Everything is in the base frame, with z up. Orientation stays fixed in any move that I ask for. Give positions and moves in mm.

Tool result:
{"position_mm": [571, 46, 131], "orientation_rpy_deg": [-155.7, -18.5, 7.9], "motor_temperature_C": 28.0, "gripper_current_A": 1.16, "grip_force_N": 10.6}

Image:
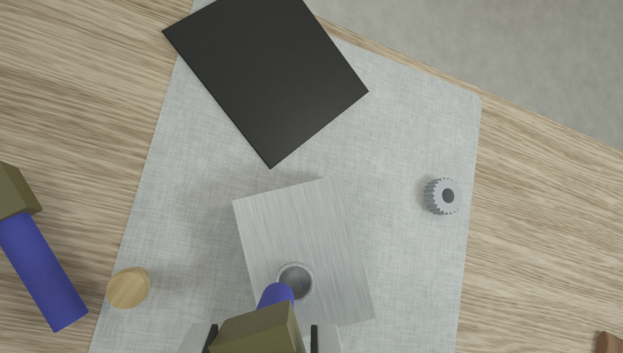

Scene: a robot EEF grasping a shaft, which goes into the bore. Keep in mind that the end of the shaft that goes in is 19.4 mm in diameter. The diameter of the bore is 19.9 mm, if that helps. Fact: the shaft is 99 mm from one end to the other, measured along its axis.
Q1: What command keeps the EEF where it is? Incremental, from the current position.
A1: [0, 0, 0]
